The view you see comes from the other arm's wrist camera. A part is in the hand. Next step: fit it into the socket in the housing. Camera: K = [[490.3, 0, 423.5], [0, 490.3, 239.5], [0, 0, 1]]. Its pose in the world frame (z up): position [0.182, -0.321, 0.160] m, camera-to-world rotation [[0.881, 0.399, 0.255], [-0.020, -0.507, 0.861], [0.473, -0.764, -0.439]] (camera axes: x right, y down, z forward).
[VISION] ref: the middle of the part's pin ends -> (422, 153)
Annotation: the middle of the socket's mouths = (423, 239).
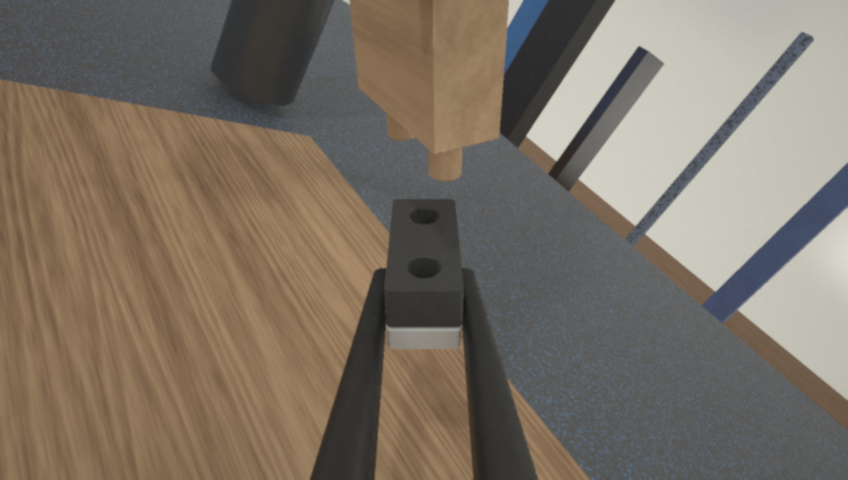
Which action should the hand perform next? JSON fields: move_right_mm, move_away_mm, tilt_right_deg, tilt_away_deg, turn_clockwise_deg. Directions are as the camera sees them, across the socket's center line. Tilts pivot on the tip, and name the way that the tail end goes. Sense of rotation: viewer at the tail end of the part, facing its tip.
{"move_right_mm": 0.5, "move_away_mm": -3.8, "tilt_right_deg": 1, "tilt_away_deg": 2, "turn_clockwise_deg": 27}
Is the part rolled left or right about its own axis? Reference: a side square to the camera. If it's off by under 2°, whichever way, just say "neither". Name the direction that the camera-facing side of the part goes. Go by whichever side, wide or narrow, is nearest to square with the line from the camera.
right
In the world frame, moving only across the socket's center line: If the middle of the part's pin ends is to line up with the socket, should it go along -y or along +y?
-y
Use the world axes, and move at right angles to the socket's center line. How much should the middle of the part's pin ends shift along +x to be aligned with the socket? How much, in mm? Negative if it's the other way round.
1
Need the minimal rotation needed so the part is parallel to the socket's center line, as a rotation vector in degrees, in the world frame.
[-1, 1, -1]
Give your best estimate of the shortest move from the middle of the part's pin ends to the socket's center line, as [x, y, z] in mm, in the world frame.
[0.5, -3.8, -0.1]
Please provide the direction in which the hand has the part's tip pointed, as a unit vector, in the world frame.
[0.49, 0.11, -0.86]
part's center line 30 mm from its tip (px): (419, 44)
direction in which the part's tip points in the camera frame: [0.02, 0.80, 0.60]
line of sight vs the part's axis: 63°
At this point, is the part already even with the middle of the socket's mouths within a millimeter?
no
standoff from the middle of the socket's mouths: 27 mm
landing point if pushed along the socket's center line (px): (422, 232)
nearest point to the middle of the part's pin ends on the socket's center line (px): (423, 159)
